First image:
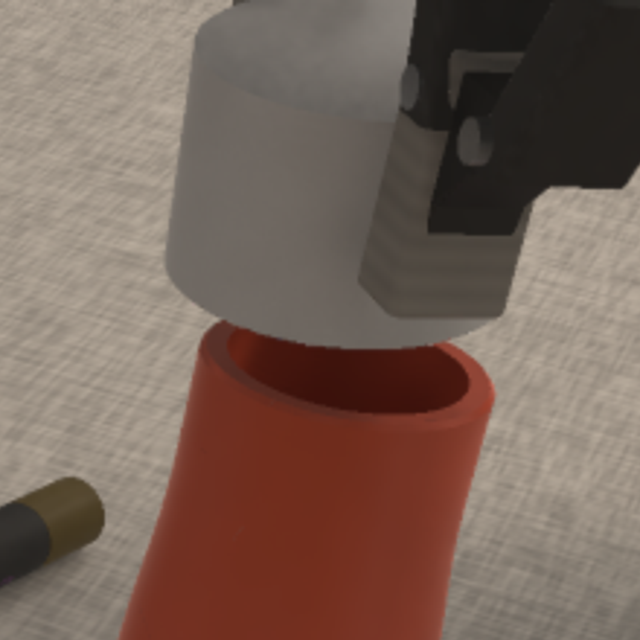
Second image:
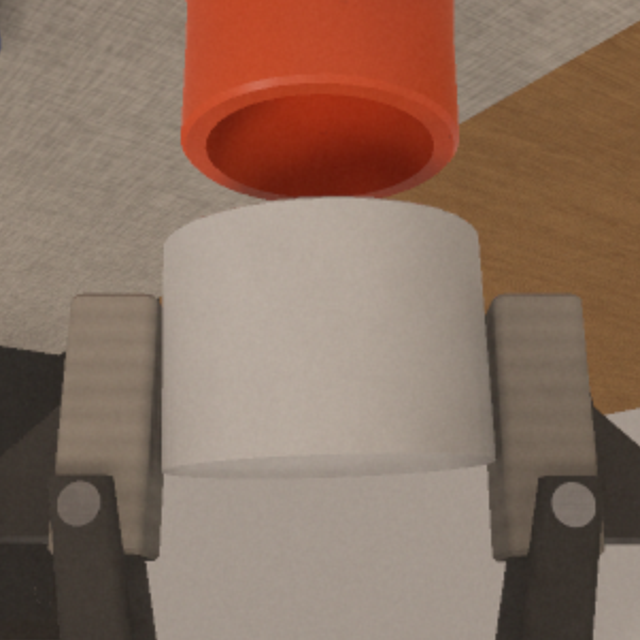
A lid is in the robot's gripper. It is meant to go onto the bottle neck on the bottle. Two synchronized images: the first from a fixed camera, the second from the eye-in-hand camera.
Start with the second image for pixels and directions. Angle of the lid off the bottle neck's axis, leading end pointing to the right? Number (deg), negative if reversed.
-2.0

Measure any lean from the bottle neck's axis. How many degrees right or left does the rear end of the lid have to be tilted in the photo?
2.0° left.

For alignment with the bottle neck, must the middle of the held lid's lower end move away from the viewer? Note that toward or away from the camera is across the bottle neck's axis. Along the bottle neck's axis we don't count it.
no

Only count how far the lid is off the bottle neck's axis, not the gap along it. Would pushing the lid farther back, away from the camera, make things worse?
Yes

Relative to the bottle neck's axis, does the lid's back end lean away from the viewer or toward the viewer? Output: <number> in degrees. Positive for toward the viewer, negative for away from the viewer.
-4.5
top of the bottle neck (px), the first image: (347, 362)
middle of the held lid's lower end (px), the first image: (334, 274)
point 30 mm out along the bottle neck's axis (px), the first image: (408, 113)
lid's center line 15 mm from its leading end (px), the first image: (355, 150)
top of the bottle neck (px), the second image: (319, 151)
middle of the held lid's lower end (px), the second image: (320, 248)
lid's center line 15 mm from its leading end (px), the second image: (325, 371)
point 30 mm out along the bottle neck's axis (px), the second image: (319, 396)
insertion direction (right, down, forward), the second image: [0.00, -0.94, 0.34]
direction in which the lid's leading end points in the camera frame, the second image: [-0.03, -0.96, 0.27]
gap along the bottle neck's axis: 10.9 mm
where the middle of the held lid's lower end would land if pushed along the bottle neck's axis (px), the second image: (320, 167)
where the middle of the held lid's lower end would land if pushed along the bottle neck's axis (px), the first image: (313, 362)
